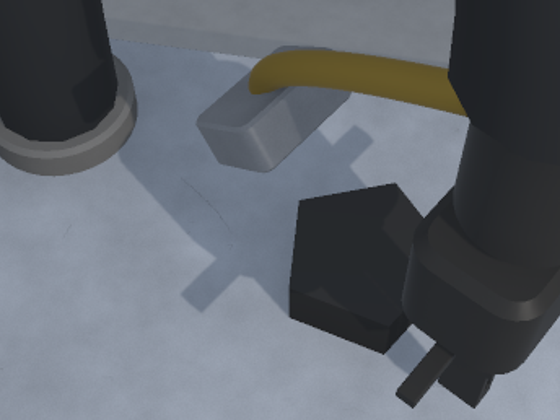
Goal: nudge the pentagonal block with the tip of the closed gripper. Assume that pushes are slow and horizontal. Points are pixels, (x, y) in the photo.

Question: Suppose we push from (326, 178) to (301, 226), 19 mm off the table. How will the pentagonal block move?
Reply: It slides, and turns counterclockwise by about 25° (seen from above).
